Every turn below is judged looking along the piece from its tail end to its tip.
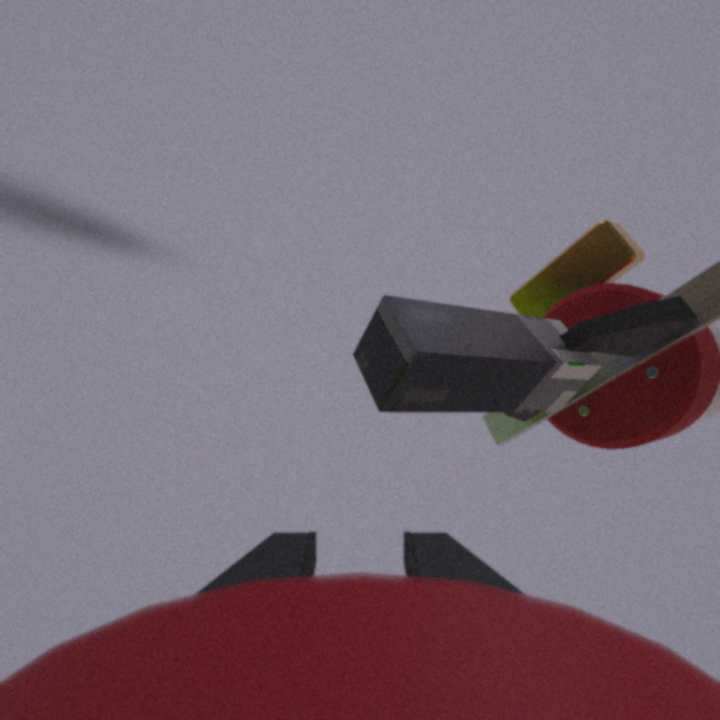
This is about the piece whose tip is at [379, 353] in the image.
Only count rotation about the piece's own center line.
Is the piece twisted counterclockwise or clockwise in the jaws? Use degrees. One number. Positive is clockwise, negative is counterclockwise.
12
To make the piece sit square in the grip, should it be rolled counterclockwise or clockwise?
Counterclockwise
